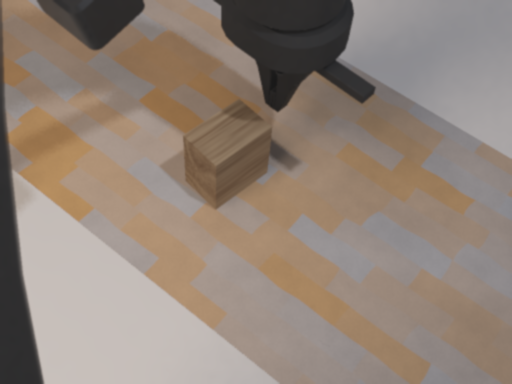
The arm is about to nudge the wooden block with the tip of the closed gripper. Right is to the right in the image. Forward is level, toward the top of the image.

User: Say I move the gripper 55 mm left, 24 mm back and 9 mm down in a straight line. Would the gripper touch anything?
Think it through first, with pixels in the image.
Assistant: Path of the gripper's tip: (276, 104) to (181, 143)
Height above the table: 36 mm to 27 mm
After 15 mm, a finger hits the wooden block at (240, 100).
Answer: Yes.
